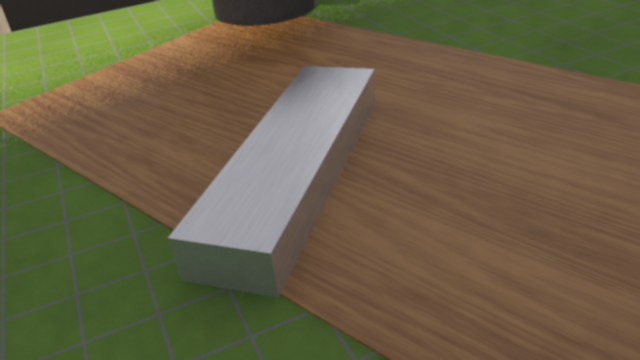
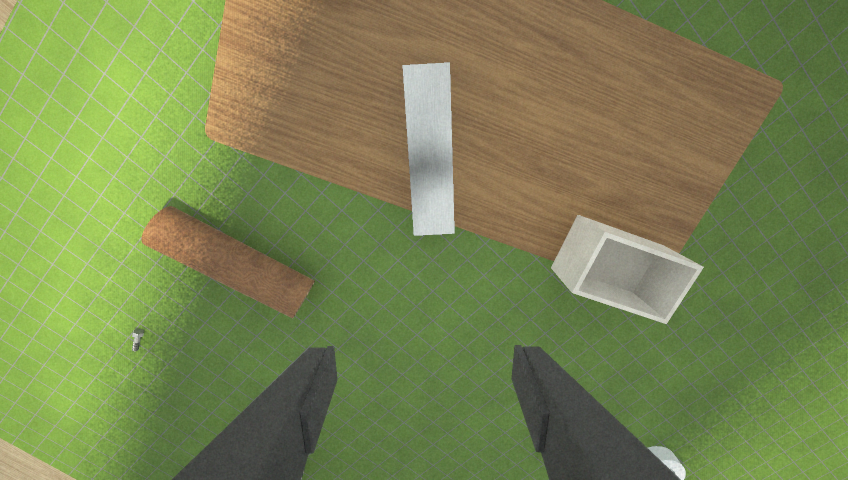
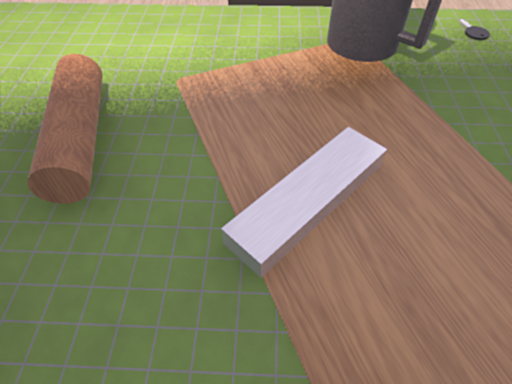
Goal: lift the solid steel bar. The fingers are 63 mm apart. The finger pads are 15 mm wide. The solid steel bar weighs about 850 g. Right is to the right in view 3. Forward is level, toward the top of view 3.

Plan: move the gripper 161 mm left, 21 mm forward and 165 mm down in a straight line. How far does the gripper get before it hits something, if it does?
All the way
